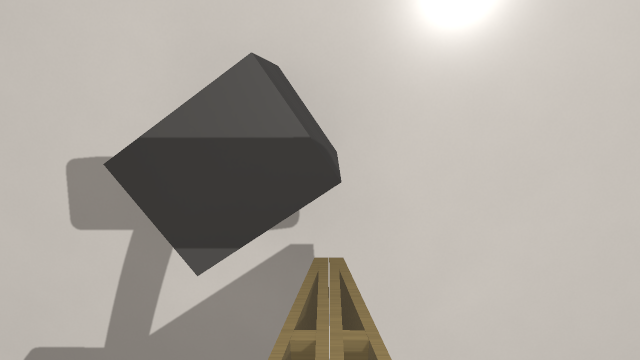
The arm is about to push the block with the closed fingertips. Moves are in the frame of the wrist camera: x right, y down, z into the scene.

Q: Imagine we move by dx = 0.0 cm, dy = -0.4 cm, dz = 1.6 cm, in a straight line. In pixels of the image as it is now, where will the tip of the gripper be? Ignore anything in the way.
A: [328, 255]

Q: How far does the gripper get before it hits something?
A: All the way

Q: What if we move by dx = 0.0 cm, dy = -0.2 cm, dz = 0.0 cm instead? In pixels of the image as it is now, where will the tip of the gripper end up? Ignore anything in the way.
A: [329, 273]

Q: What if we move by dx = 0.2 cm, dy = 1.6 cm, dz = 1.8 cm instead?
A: [334, 311]

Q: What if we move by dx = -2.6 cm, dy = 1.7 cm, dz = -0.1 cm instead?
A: [238, 338]

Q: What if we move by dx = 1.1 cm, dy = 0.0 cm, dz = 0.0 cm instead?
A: [365, 279]
